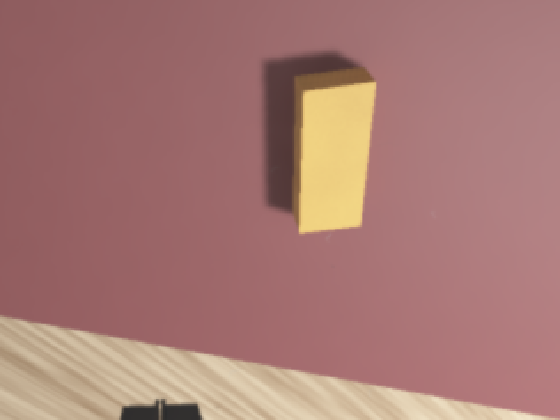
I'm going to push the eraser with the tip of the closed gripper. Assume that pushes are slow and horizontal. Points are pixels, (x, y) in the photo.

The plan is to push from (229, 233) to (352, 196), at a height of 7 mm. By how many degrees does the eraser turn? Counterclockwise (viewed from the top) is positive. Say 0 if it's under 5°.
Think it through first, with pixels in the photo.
In the photo, it goes mostly right.
The center of mass is at (329, 155).
The push's line passes below the center of mass.
Pushing right, below the center of mass, turns it counterclockwise.
Answer: 46
